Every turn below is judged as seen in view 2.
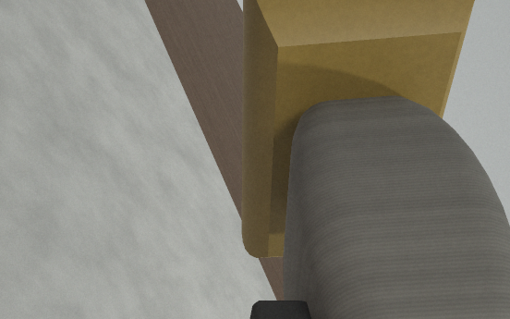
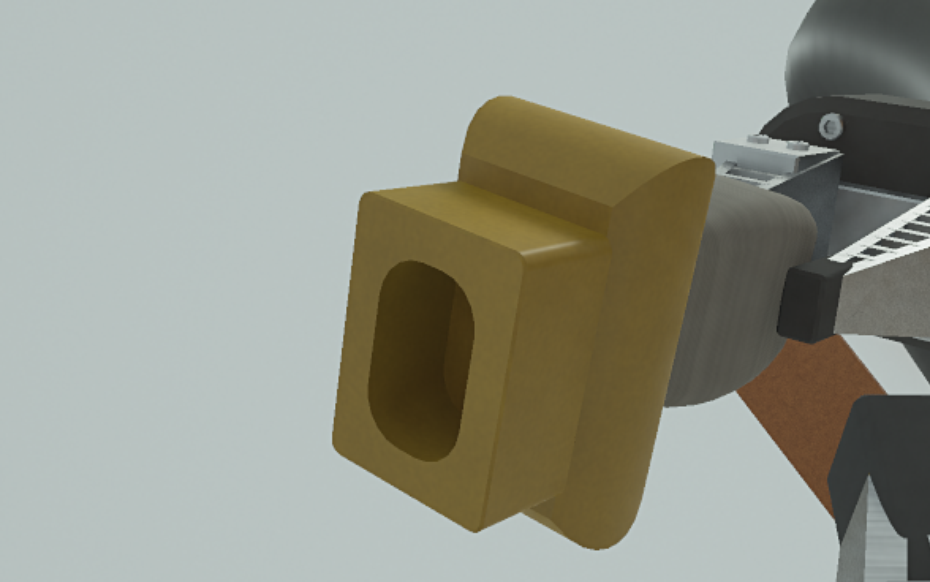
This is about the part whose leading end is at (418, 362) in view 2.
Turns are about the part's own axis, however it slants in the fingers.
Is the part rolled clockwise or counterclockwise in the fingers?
Clockwise
